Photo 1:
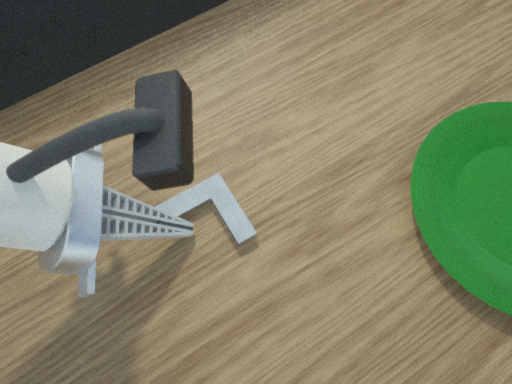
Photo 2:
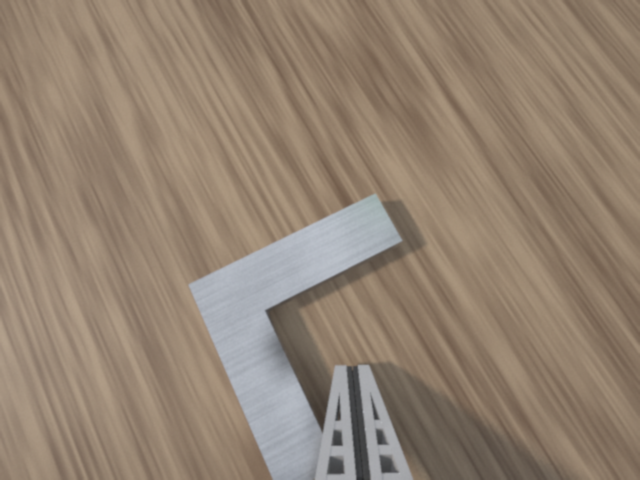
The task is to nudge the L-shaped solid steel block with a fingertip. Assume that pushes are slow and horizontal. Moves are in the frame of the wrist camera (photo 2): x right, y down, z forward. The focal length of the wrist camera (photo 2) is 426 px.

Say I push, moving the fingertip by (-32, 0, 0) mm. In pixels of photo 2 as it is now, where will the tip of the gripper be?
(256, 374)

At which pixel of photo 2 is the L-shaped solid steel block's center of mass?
(287, 318)

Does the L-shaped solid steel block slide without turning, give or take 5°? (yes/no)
no
